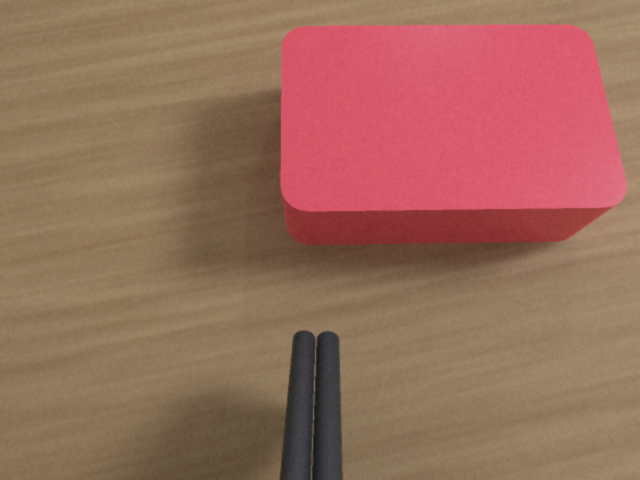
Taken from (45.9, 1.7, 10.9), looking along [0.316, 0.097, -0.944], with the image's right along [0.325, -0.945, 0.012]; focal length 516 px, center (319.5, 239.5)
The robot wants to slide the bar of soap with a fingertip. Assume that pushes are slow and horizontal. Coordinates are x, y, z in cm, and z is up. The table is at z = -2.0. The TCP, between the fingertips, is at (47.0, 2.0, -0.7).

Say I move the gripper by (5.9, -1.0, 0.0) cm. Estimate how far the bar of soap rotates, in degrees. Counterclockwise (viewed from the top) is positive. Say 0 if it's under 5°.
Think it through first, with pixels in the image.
The push goes from (315, 367) to (428, 155).
In the image, it goes mostly up.
The center of mass is at (435, 136). Projected to the push's height, it's at (436, 132).
The push's line passes through the center of mass.
Pushing up, through the center of mass, slides it with almost no turn.
Answer: 0
